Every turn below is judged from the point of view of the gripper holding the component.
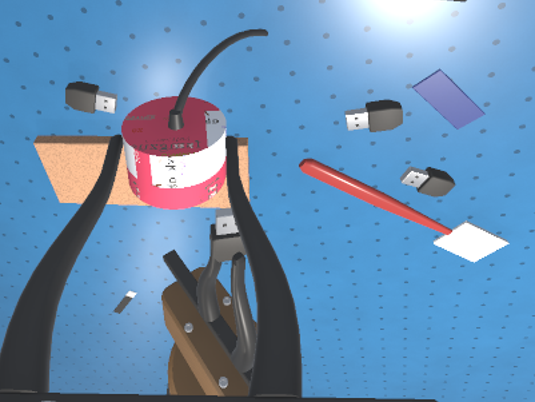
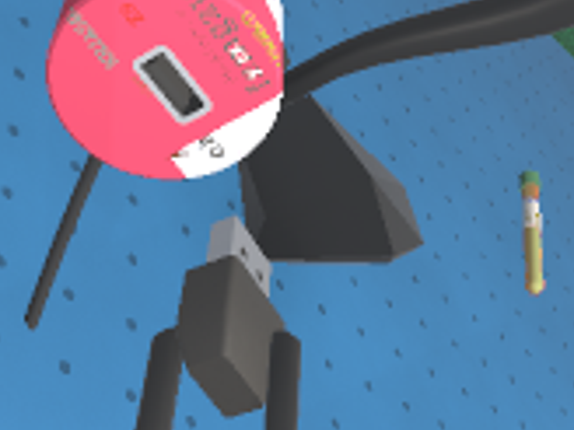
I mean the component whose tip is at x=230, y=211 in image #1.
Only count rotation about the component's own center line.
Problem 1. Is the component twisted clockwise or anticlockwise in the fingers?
Anticlockwise
